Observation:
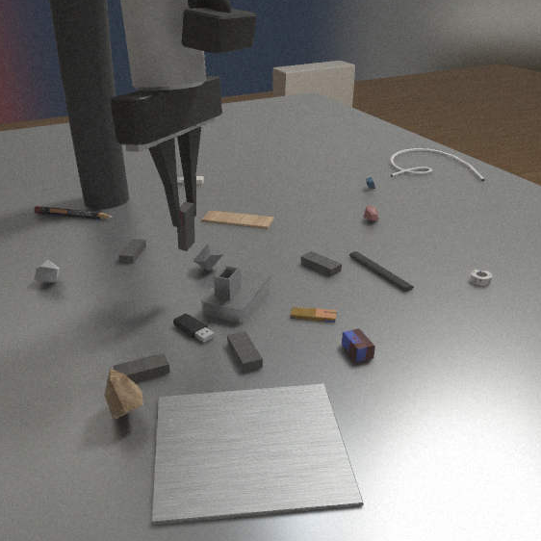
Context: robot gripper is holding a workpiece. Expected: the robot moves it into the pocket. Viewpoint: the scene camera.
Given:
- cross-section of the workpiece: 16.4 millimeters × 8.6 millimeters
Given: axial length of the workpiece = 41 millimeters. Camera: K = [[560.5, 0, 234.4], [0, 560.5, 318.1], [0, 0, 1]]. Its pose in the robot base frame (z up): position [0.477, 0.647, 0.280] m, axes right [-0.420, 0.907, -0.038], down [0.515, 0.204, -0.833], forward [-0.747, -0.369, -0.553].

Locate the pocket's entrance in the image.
(227, 272)
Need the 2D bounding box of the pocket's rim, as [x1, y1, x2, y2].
[218, 267, 235, 277]
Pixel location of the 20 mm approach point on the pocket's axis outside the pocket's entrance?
(226, 252)
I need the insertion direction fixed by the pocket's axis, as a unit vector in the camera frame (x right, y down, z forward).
[0.04, 0.83, 0.55]
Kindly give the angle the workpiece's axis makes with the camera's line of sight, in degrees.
54°
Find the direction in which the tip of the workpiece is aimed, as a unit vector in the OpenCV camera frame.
[-0.02, 0.73, 0.69]
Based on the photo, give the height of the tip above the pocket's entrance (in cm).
1.67 cm
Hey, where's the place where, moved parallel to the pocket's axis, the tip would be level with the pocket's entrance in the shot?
(188, 261)
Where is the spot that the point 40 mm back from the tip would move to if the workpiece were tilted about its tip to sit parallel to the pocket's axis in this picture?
(183, 204)
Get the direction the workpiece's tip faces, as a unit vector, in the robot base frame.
[-0.13, -0.12, -0.98]
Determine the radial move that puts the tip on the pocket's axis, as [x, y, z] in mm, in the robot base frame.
[5.1, 42.6, 0.0]
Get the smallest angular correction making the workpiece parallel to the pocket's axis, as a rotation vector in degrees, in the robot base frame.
[7, -8, 0]
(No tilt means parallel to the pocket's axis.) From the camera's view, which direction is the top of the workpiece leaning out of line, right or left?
Right
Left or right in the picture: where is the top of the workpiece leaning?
Right
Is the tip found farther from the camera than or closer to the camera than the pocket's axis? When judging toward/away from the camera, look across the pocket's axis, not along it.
Farther
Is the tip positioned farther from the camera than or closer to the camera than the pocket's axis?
Farther
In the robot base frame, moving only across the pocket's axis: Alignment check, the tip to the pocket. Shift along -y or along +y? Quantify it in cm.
+y, 4.26 cm
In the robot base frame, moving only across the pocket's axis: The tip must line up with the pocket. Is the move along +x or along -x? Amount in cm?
+x, 0.51 cm
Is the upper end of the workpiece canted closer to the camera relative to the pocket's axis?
Yes
